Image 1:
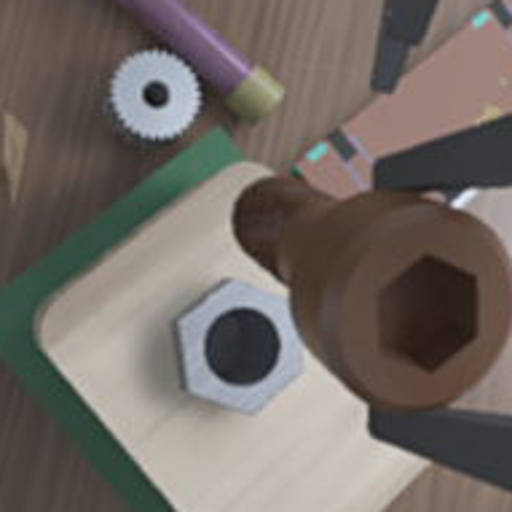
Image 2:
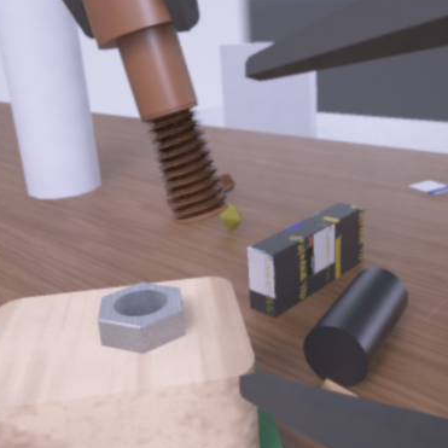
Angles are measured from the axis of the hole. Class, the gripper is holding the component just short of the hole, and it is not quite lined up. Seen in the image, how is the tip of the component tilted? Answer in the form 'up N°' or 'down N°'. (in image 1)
up 15°
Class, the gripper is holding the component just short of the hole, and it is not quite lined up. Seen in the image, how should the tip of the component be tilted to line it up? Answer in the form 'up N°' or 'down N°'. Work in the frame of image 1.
down 15°
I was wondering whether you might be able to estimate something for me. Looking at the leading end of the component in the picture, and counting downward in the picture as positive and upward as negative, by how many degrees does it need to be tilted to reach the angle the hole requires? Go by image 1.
+15°
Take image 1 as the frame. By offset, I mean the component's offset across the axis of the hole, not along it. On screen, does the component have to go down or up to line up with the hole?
Down
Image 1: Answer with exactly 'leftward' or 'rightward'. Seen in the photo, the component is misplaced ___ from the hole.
leftward
